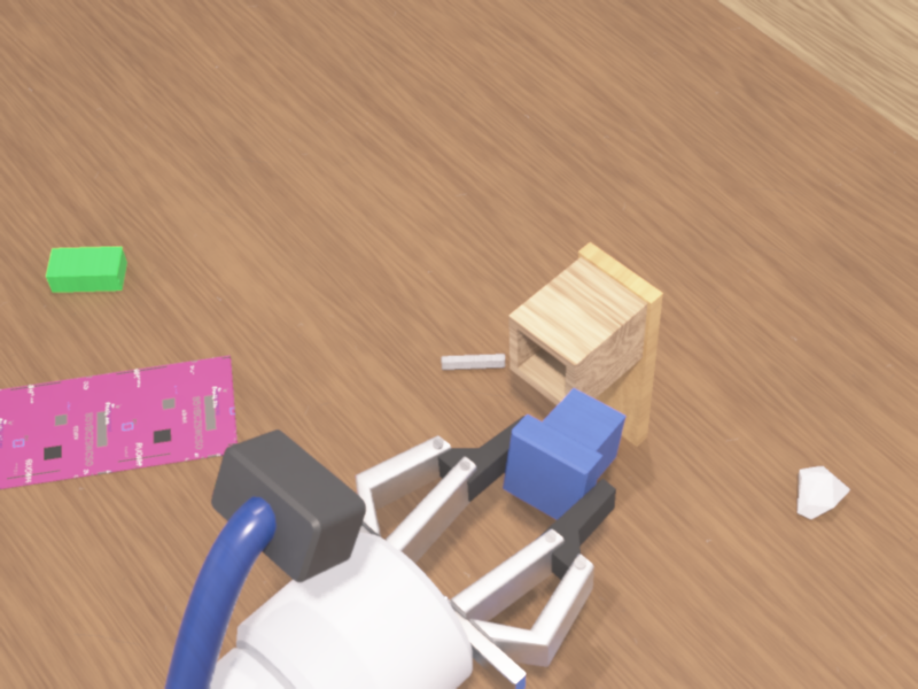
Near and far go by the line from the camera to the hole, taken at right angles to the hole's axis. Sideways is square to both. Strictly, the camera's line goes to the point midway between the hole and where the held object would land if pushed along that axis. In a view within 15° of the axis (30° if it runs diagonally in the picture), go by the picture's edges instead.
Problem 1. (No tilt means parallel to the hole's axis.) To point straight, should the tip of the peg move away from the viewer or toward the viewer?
toward

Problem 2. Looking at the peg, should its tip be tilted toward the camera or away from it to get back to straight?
toward

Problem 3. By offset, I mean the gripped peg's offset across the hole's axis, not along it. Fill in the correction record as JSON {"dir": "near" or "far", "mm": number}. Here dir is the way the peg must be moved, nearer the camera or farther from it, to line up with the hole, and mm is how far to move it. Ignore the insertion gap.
{"dir": "far", "mm": 16.5}

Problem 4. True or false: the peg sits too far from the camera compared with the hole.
False

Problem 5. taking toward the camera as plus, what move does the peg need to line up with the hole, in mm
-16.5 mm

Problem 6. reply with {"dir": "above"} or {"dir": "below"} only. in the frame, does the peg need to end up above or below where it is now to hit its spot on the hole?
{"dir": "above"}
